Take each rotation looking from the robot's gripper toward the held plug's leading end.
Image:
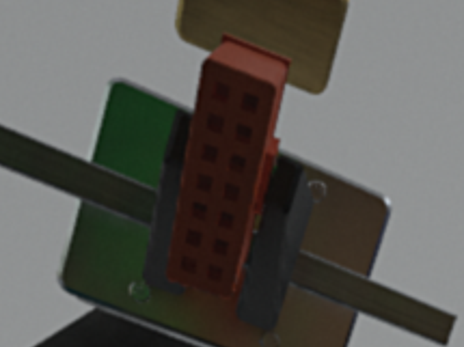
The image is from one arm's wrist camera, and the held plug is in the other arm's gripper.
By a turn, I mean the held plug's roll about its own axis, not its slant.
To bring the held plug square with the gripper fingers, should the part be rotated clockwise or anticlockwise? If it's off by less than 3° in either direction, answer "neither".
Anticlockwise

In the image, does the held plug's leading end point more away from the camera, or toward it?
Toward
